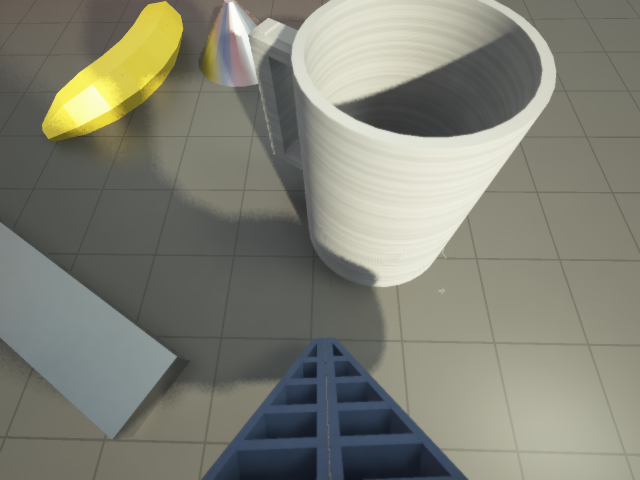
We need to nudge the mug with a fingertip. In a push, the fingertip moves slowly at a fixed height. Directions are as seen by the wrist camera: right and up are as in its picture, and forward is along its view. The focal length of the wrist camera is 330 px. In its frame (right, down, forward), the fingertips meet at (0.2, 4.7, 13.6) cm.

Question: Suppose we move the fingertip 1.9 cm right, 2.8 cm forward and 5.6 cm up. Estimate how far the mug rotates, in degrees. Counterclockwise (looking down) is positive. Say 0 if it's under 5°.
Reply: 0
